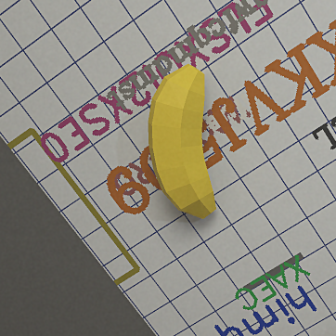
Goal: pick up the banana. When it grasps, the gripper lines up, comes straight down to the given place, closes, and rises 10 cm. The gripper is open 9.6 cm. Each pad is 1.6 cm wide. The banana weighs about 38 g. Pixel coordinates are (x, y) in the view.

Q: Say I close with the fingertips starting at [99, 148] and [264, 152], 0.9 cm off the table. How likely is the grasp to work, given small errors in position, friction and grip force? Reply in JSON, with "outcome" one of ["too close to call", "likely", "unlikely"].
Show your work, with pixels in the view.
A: Way in: clear.
The fingers overlap it by 1.8 cm from their tips.
Width at the pads: 3.1 cm
Once gripped, the pads press on it about 5° from head-on.
Weight: about 38 g
Center of mass: [180, 145], 0.3 cm horizontally from the middle of where it's gripped
The pads can hold that.
Answer: {"outcome": "likely"}
